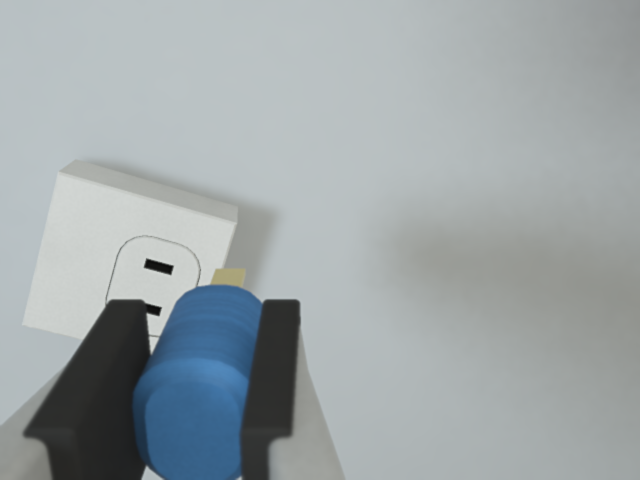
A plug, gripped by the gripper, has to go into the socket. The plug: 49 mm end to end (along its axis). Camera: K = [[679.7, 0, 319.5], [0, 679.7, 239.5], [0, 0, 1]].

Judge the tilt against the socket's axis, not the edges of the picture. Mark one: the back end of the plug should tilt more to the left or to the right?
right
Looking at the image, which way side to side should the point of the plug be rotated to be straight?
Left
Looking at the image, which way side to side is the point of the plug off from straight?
Right
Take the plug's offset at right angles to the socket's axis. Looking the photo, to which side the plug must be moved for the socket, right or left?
Left
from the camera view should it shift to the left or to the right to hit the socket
to the left
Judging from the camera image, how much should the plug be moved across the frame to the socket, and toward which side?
19.1 mm toward the left
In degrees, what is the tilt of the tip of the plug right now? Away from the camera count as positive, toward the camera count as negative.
-4.3°
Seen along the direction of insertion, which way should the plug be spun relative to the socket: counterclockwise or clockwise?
It should be spun clockwise.
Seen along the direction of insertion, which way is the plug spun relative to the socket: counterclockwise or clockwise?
It's spun counterclockwise.
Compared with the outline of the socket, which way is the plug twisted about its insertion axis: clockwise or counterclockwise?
It's twisted counterclockwise.
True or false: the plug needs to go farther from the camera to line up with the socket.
True
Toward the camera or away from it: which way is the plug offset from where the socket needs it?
Toward
